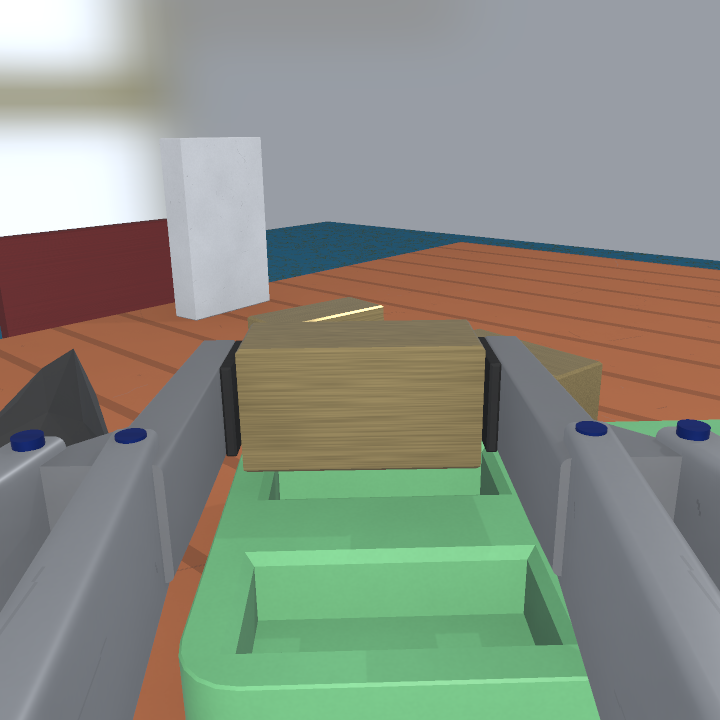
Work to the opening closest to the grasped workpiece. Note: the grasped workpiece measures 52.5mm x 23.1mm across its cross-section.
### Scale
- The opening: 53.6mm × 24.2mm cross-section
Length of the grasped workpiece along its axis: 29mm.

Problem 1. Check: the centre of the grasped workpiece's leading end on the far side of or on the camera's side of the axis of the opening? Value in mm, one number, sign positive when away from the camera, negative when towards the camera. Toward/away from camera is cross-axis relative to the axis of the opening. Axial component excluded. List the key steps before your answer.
Bottom at [361, 449], opening at [382, 468]
Gap along the axis ≈ 6.9 mm
Pushed straight in, it lands at [362, 475]
Its miss has a component of 6.5 px towards the camera
Scale that way ≈ 1.92 px/mm
Offset = 6.5 / 1.92 = 3.4 mm
Answer: -3.4
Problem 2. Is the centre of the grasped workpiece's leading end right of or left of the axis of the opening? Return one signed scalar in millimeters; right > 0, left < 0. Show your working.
Bottom at [361, 449], opening at [382, 468]
Gap along the axis ≈ 6.9 mm
Pushed straight in, it lands at [362, 475]
Its miss has a component of 20.0 px left
Scale that way ≈ 4.12 px/mm
Offset = 20.0 / 4.12 = 4.9 mm
Answer: -4.9
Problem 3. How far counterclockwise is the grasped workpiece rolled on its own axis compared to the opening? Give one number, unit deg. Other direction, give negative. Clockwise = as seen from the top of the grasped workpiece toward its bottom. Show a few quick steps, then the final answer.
Across its bottom, its midline runs from [254, 450] to [468, 447]
Matched to the opening, that would run from [254, 451] to [468, 446]
So it's rolled about 1° clockwise
Answer: -1
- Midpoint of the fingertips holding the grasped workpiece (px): [360, 378]
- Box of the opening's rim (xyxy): [267, 445, 501, 495]
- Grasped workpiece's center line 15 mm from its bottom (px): [361, 389]
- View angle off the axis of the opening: 63°
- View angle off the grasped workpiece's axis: 65°
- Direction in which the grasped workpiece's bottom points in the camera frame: [0.01, 0.95, 0.30]
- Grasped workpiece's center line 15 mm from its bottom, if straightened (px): [361, 389]
